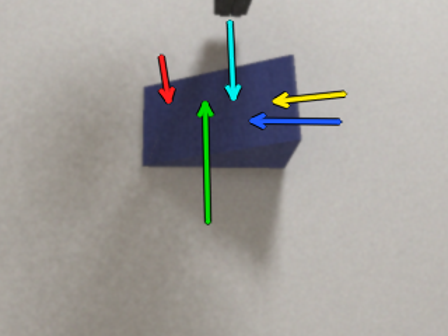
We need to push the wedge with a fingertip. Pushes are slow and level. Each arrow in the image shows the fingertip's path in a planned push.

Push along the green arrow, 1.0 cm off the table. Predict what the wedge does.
It slides, and turns clockwise by about 35° (seen from above).

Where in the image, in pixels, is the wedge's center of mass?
[235, 117]

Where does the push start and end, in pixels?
From [207, 222] to [205, 103]
